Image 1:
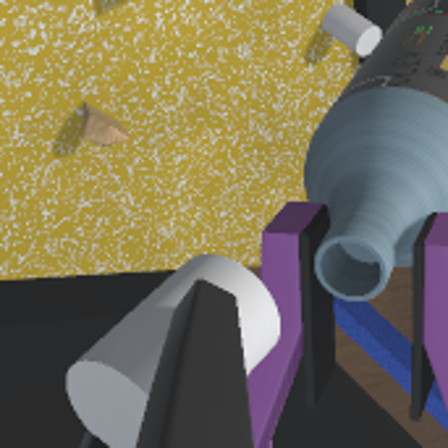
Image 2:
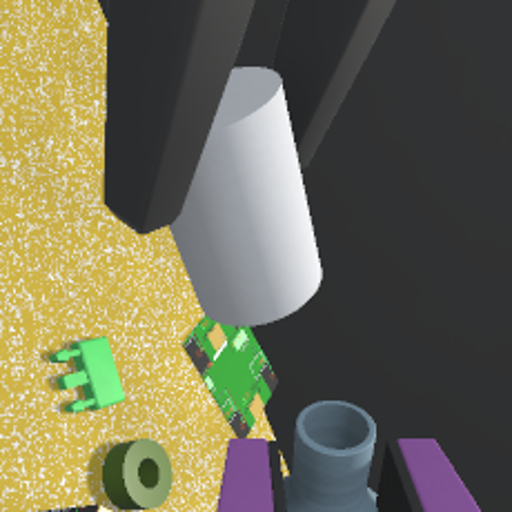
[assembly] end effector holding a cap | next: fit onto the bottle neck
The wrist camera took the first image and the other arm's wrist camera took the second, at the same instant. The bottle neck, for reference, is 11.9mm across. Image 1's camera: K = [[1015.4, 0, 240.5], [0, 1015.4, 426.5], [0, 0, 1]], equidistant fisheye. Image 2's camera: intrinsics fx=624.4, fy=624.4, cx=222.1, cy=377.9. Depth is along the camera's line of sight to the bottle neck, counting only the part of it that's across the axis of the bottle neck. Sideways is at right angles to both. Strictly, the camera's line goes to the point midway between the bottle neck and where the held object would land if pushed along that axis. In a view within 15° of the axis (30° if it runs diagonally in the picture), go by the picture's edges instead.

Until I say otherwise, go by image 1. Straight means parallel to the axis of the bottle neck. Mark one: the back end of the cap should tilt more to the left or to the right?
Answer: right
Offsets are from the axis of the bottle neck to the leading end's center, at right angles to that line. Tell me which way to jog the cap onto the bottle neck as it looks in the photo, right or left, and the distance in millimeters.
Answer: Right, 13 millimeters
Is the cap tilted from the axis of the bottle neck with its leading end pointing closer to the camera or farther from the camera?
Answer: closer
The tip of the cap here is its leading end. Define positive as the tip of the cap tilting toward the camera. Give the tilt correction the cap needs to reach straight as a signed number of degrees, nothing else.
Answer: -12
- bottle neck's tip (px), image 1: (350, 269)
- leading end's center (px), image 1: (230, 304)
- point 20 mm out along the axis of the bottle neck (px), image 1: (314, 341)
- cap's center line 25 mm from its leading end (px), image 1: (117, 415)
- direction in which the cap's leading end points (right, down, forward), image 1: [0.56, -0.62, 0.55]
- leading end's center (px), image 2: (259, 286)
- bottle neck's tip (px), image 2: (336, 425)
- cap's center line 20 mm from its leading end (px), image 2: (217, 146)
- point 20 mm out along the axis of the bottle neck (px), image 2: (351, 312)
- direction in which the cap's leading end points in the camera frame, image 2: [0.28, 0.69, 0.67]
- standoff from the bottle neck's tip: 21 mm
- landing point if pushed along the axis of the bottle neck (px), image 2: (256, 402)
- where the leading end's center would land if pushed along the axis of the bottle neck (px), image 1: (276, 233)
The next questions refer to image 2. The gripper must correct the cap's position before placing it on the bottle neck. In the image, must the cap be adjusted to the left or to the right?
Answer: To the right
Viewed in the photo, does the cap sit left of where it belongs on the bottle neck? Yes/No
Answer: Yes
